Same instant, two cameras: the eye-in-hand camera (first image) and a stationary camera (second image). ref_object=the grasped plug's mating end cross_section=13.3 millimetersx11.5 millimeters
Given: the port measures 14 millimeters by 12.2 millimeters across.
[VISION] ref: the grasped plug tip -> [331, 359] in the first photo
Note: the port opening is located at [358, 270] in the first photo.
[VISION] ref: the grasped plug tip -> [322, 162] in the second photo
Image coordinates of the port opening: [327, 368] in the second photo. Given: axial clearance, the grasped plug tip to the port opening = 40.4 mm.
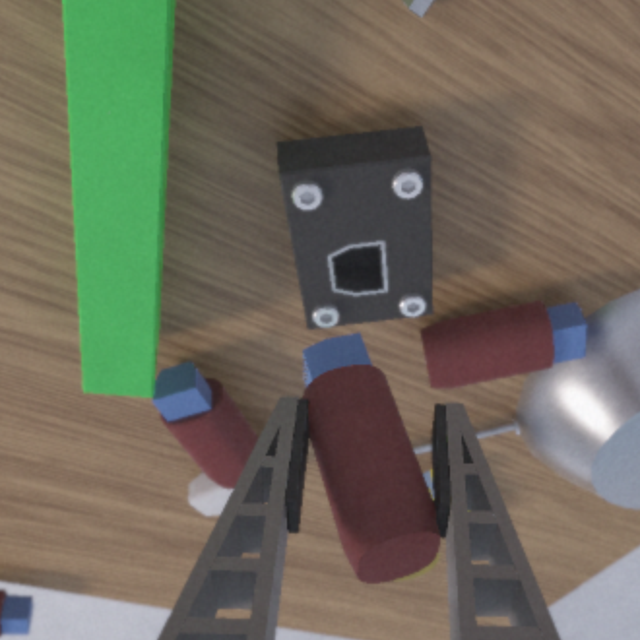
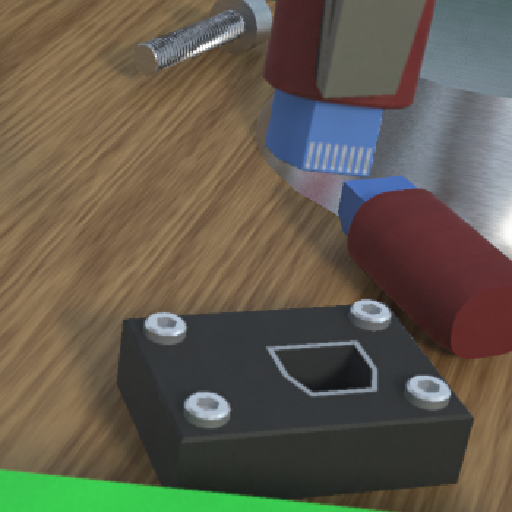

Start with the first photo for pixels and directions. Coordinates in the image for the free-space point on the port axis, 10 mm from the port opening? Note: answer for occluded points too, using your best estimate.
[362, 297]
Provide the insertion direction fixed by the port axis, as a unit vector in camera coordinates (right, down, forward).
[-0.13, -0.76, 0.63]
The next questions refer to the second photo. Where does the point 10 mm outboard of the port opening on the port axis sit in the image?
[338, 314]
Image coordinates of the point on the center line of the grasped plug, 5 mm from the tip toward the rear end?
[329, 126]
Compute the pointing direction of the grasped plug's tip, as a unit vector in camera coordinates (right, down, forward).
[-0.14, 0.93, 0.34]
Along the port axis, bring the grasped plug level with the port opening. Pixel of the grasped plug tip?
[280, 405]
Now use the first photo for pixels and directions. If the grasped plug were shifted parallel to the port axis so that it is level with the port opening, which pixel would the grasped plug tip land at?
[318, 237]
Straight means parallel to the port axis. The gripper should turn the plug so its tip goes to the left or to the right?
So the tip goes to the right.
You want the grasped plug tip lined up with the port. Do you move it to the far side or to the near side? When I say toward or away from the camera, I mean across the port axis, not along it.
Far side
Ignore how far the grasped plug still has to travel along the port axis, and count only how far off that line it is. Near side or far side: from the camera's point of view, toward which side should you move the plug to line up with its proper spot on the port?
Far side
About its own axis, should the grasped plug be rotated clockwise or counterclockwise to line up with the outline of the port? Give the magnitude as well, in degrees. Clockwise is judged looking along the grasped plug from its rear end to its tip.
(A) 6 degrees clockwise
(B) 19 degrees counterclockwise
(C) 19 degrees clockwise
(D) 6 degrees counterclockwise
D
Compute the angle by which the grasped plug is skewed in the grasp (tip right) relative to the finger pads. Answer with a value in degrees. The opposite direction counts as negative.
-18
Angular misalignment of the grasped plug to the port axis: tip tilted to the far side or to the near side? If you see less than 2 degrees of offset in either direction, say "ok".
Near side
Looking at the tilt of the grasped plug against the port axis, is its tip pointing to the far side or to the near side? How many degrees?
Near side, 7 degrees
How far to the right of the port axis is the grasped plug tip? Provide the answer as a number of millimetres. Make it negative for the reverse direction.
-9
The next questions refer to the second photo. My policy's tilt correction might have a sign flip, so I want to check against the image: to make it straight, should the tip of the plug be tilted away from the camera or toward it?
The tip should be tilted away from the camera.
